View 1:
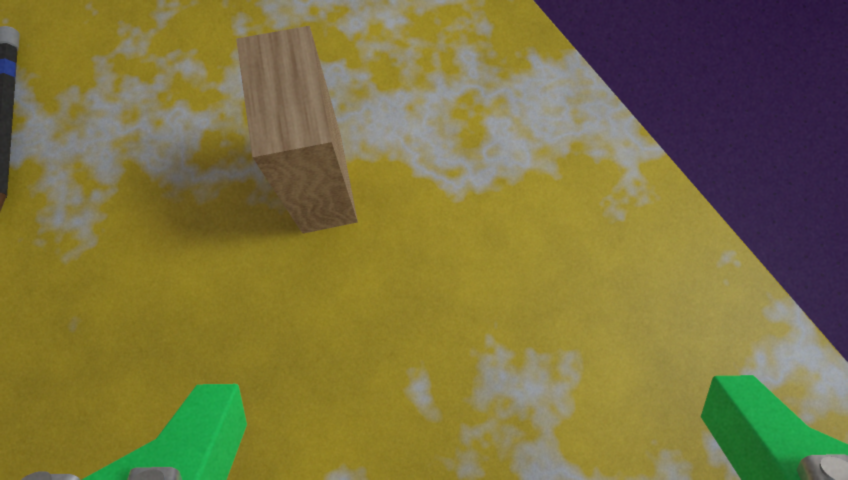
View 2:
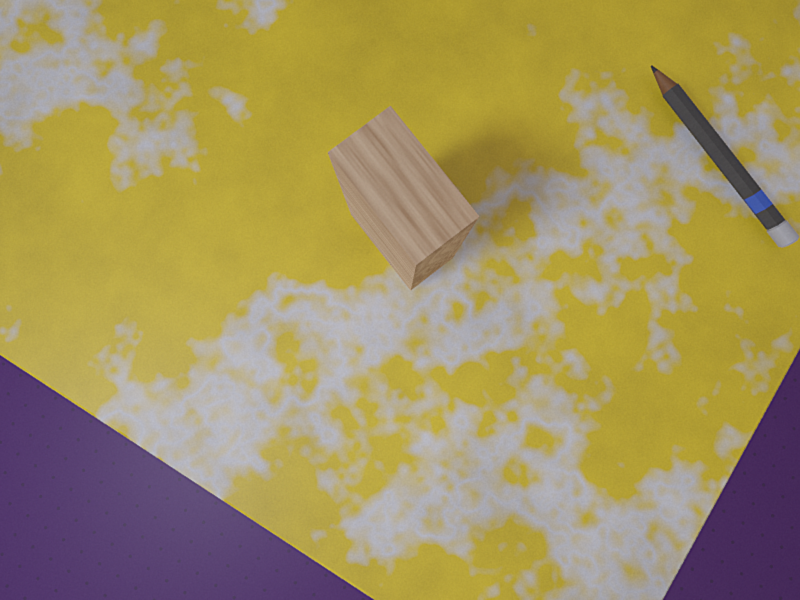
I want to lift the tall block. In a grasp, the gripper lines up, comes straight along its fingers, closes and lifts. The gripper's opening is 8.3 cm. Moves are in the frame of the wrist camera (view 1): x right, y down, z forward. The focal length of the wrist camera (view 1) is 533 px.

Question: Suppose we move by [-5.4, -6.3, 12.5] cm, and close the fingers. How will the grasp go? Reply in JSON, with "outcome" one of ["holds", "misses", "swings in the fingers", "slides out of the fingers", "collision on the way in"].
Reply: {"outcome": "holds"}

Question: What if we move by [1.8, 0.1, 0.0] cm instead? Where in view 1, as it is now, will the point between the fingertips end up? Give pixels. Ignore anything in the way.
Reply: [573, 407]

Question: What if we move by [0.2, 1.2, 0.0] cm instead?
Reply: [487, 470]
